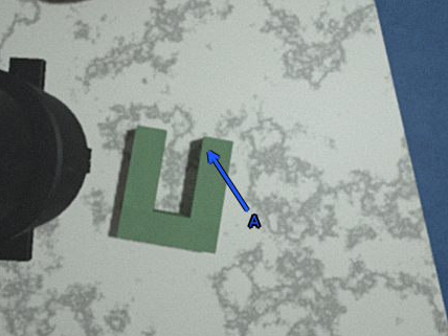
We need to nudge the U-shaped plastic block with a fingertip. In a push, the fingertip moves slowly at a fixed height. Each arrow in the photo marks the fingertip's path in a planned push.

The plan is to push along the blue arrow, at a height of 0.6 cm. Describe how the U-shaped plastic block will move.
It slides, and turns counterclockwise by about 20° (seen from above).
